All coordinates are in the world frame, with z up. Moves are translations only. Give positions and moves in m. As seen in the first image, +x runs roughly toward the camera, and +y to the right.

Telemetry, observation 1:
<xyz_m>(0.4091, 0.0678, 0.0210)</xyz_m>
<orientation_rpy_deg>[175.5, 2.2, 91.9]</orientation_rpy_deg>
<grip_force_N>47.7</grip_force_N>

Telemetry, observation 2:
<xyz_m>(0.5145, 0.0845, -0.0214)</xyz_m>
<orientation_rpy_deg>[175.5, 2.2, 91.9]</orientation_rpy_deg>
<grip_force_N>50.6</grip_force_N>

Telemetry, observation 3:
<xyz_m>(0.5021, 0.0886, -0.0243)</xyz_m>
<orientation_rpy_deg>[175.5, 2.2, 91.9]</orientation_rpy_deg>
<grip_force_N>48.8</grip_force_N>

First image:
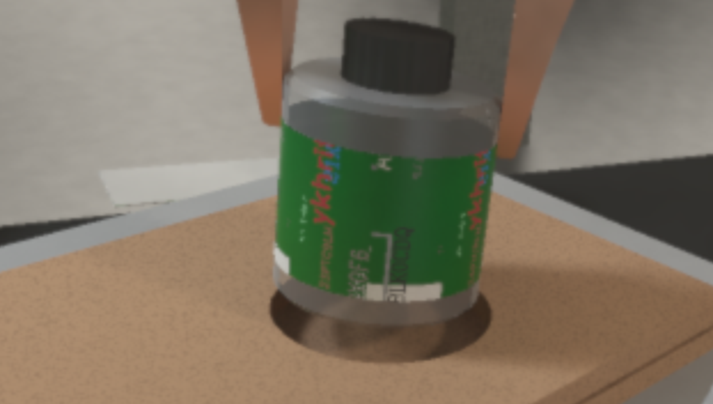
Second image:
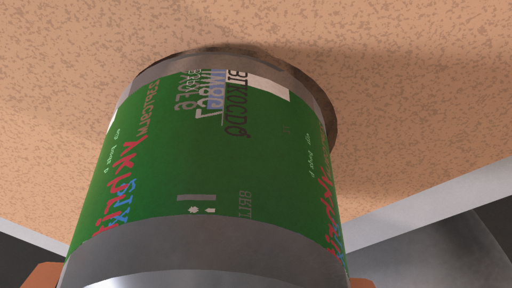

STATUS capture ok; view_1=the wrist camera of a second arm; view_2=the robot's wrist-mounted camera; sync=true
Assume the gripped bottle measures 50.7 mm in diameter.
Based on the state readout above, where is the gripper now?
(0.5021, 0.0886, -0.0243)
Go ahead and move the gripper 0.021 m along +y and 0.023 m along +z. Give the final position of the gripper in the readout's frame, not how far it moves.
(0.5021, 0.1096, -0.0013)
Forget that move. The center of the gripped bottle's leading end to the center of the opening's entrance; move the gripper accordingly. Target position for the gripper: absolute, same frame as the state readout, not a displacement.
(0.5053, 0.0907, -0.0276)
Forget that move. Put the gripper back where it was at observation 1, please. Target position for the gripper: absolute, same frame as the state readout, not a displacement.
(0.4091, 0.0678, 0.0210)
